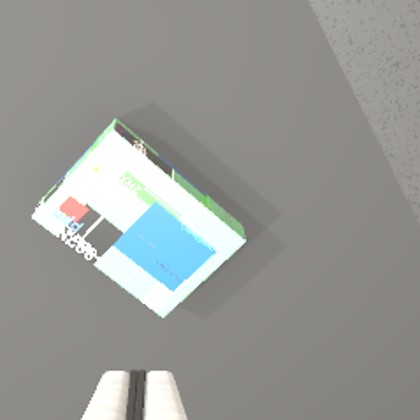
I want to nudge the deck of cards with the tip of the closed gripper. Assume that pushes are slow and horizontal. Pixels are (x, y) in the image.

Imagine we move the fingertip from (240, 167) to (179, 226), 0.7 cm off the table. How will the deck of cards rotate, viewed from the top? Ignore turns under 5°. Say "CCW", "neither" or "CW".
CW
